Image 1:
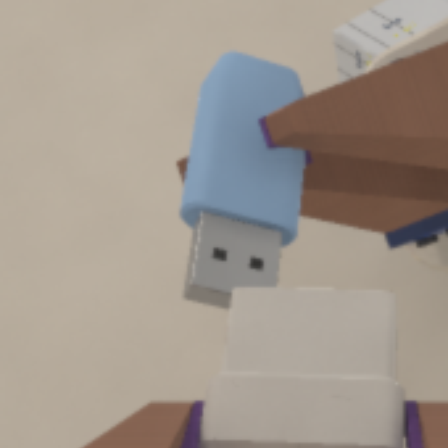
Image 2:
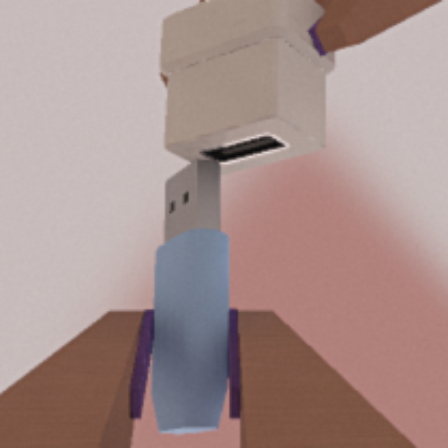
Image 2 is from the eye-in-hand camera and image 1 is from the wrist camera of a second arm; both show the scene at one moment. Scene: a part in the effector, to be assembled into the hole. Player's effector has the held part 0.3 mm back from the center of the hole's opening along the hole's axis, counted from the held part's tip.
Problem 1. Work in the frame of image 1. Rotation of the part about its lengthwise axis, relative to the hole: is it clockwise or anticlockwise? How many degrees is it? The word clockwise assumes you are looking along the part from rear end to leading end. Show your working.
Across its leading end, its midline runs from [186, 292] to [270, 312]
Matched to the hole, that would run from [185, 301] to [272, 303]
So it's rolled about 25° anticlockwise
Answer: anticlockwise, 25°

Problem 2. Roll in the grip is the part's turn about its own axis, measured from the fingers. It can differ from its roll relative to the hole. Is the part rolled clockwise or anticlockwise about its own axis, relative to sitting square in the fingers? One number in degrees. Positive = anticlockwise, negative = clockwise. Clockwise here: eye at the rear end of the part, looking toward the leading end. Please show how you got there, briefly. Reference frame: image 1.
Across its leading end, its midline runs from [186, 292] to [270, 312]
Square in the fingers, that would run from [196, 284] to [259, 319]
So it's rolled about 27° clockwise
Answer: -27

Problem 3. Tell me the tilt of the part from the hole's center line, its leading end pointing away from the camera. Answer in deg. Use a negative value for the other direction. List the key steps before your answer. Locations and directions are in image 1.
Leading end at [228, 302]
30 mm back along its center line: [251, 127]
If it were straight, that would be at [252, 133]
The difference has a component of 6.1 px nearer to the camera
At about 4.25 px/mm, that's 6.1 / 4.25 = 1.4 mm
Its rear end leans asin(1.4 / 30) = 3° that way, so its leading end points further from the camera
Answer: 3
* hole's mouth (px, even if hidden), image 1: [317, 315]
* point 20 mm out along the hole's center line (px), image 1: [327, 198]
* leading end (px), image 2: [192, 171]
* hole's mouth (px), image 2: [244, 149]
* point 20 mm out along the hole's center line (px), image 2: [240, 273]
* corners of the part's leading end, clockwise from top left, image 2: [165, 179], [196, 157], [221, 162], [189, 184]
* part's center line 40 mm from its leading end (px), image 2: [188, 423]
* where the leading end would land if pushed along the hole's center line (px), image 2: [192, 169]
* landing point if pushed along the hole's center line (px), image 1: [228, 304]

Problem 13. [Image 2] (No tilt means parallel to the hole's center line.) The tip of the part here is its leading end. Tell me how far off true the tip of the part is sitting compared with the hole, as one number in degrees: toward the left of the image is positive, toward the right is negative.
2°

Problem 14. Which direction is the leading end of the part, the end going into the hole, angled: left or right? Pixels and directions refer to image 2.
left

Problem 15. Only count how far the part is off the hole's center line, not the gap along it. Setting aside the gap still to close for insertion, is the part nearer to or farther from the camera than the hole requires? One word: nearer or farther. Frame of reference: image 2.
farther

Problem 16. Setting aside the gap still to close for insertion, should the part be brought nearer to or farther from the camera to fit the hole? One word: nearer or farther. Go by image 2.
nearer
